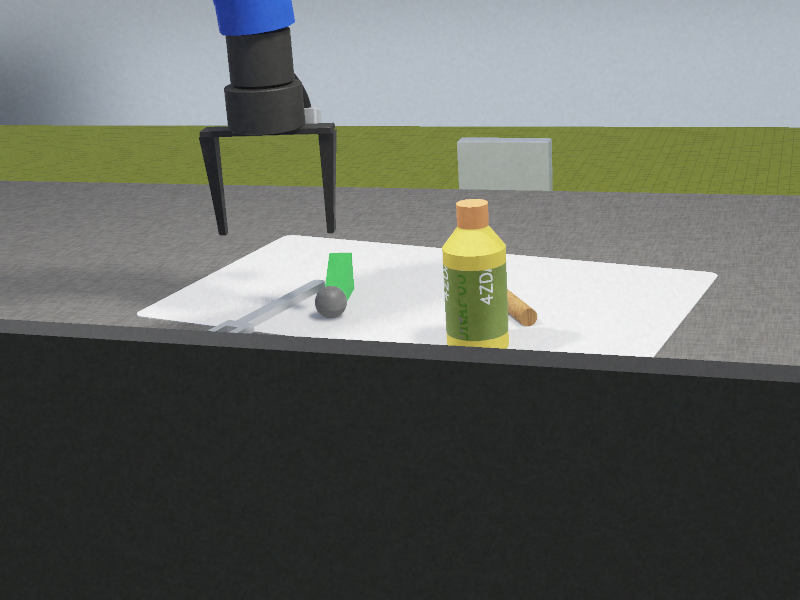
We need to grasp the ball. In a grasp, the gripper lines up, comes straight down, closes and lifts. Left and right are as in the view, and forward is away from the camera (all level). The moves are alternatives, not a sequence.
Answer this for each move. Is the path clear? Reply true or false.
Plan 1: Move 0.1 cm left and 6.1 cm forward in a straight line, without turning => true
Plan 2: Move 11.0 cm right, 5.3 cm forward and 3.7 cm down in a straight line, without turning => true
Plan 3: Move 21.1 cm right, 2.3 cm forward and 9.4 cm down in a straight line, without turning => false
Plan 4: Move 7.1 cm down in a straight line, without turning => false
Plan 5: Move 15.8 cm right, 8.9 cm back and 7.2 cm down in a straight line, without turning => false
